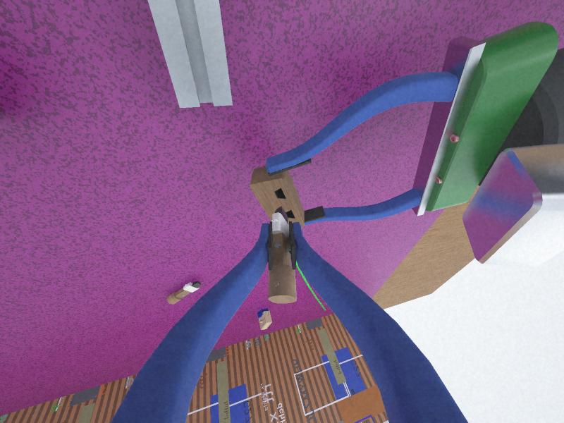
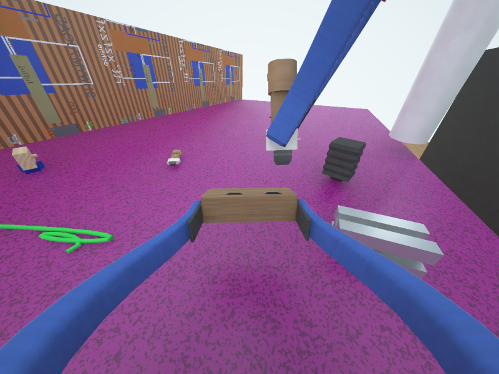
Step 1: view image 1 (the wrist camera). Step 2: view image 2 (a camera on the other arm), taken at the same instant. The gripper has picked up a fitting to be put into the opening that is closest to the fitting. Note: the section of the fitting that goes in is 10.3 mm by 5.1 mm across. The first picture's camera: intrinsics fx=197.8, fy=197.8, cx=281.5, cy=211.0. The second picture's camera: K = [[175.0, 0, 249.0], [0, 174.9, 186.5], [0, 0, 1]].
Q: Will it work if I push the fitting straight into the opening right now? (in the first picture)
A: Not yet. Tilt the fitting's back end 4° left, pivoting on its tip. Twist it 3° clockwise, as seen from its back end. Shift the fitting 1.5 mm left and 5.4 mm away from the camera. Then push it straight in.
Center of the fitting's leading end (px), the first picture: (280, 210)
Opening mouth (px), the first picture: (279, 194)
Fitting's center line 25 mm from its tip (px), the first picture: (281, 246)
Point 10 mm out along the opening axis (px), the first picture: (278, 205)
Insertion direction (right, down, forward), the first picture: [0.05, -0.79, 0.61]
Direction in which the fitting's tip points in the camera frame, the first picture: [-0.02, -0.79, 0.61]
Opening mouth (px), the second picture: (272, 193)
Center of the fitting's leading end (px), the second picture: (281, 164)
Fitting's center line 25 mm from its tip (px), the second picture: (281, 119)
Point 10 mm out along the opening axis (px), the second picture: (273, 177)
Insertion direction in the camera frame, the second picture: [0.01, 0.98, 0.19]
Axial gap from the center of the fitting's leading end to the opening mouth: 17.8 mm
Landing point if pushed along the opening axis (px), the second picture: (281, 194)
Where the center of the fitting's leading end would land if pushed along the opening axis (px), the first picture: (282, 189)

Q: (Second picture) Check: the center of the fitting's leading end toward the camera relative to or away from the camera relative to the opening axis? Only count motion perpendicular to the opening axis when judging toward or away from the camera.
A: Toward

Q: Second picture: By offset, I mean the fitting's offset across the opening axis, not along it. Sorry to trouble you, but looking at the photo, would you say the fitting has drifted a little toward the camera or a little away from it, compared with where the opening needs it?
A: toward

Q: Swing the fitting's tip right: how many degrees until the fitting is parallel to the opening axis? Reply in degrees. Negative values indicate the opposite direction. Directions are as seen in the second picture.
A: -1
